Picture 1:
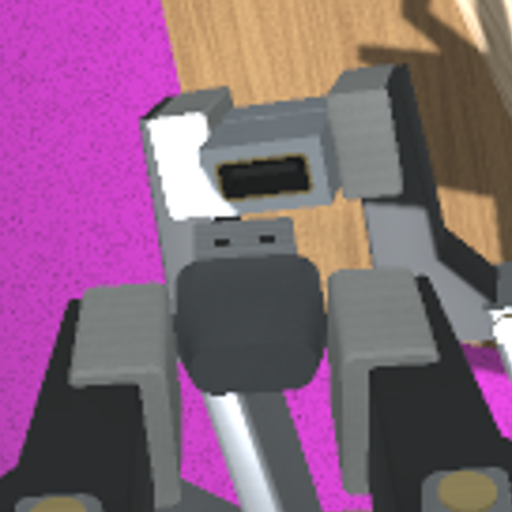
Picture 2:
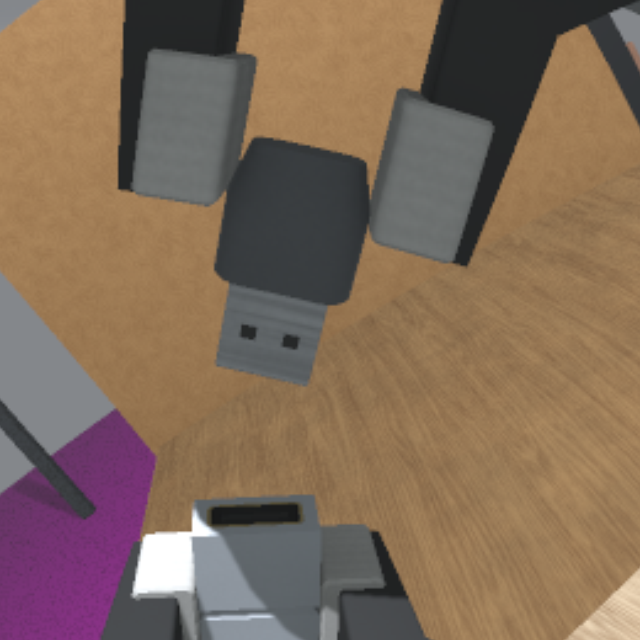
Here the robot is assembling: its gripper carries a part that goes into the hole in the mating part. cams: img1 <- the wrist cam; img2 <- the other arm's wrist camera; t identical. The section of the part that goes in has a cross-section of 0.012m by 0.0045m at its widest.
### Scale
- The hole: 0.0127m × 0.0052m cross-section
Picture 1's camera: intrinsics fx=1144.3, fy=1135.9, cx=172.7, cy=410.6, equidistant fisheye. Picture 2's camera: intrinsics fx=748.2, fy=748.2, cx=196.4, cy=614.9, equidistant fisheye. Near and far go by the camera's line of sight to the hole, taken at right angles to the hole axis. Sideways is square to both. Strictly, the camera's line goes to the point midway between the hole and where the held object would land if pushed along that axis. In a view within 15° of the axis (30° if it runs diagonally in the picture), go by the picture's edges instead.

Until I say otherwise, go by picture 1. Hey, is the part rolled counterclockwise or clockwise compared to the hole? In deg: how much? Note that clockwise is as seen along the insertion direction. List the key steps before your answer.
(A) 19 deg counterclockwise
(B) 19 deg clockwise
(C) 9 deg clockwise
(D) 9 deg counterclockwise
Across its tip, its midline runs from (195, 238) to (292, 231)
Matched to the hole, that would run from (196, 244) to (292, 225)
So it's rolled about 9° clockwise
So: C

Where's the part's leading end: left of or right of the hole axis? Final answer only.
Right

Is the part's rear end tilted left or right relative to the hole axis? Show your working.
Tip at (244, 235)
20 mm back along its center line: (250, 321)
If it were straight, that would be at (203, 305)
The difference has a component of 48.3 px right
At about 9.23 px/mm, that's 48.3 / 9.23 = 5.2 mm
Its rear end leans asin(5.2 / 20) = 15° that way, so its tip points left
So: Right
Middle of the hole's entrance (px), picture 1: (263, 177)
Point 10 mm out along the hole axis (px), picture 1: (248, 202)
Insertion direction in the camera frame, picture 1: [0.27, -0.51, 0.81]
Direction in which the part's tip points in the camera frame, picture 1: [0.02, -0.60, 0.80]
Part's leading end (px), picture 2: (263, 369)
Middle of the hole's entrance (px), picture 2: (254, 514)
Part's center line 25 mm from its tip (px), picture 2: (302, 183)
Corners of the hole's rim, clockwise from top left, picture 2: (210, 507), (298, 503), (300, 521), (210, 526)
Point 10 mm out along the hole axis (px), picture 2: (251, 451)
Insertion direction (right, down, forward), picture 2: [0.09, 0.78, 0.61]
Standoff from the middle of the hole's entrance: 21.8 mm
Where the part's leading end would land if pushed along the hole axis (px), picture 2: (269, 514)
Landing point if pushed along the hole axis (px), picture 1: (278, 176)

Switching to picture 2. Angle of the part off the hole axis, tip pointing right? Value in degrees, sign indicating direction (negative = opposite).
-13
